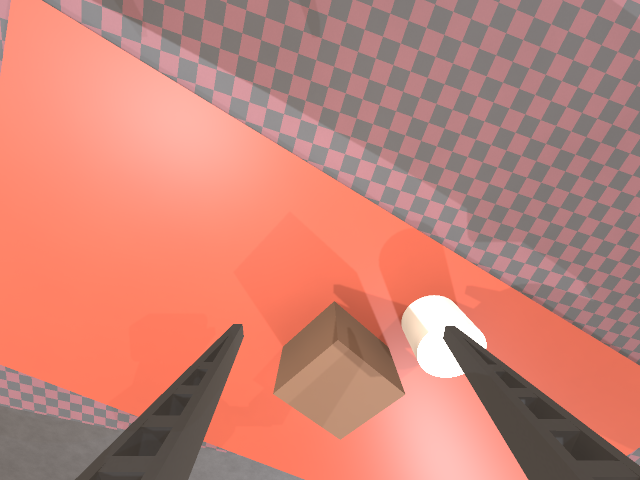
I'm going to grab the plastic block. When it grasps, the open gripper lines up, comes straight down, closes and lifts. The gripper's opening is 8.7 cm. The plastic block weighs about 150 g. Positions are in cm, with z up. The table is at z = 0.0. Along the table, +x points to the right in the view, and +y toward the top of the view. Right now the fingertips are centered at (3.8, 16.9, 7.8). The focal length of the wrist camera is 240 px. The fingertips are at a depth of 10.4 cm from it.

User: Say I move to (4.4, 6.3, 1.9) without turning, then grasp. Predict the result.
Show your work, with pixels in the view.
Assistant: Open fingertips: (286, 391) and (395, 392)
Their height above the table: 1.9 cm
Way in: clear.
The fingers overlap it by 2.4 cm from their tips.
They meet a corner or a slope.
That's too steep for friction to hold.
Answer: It slips out as the fingers close.

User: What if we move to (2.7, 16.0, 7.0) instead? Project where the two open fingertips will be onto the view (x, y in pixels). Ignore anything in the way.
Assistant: (227, 335) and (410, 337)

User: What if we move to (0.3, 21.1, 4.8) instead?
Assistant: (183, 219) and (358, 220)

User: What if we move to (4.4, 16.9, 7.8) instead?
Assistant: (257, 330) and (458, 332)

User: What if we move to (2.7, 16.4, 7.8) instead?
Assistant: (218, 339) and (416, 340)
